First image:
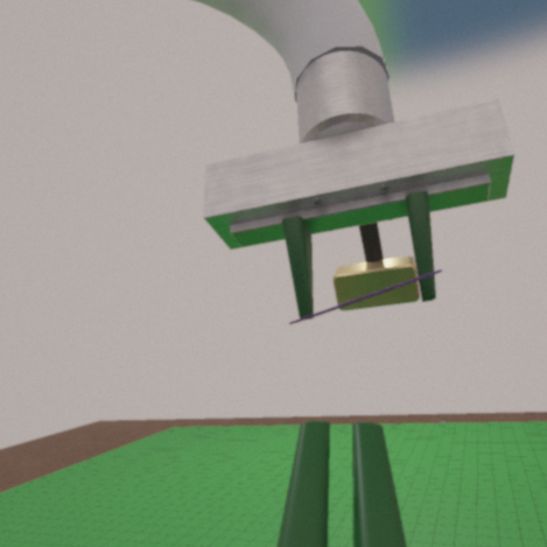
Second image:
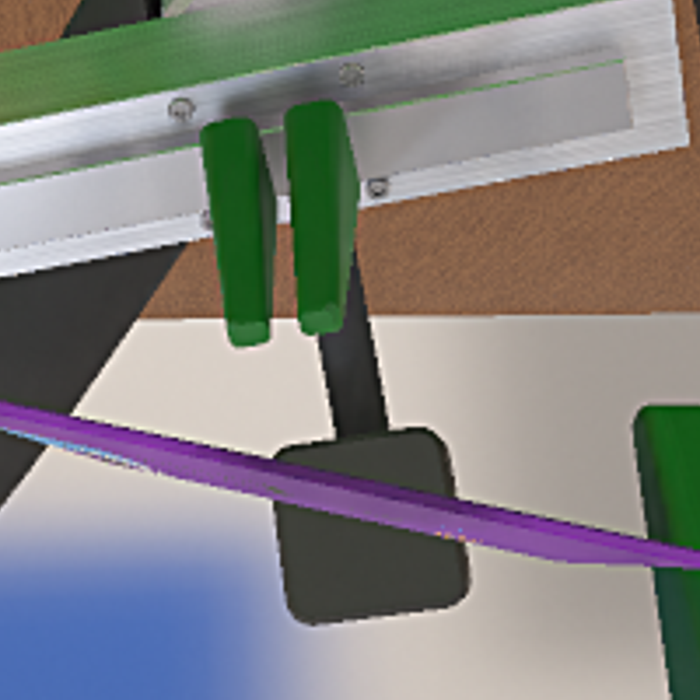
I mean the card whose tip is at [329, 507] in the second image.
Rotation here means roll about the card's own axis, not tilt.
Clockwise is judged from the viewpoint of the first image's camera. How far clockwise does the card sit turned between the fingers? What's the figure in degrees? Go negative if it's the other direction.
-10

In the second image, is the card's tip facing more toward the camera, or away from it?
away

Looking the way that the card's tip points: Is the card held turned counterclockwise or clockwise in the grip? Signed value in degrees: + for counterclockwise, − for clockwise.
-10

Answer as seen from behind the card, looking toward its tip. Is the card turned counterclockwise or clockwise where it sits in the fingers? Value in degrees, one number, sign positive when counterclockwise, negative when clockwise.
-10
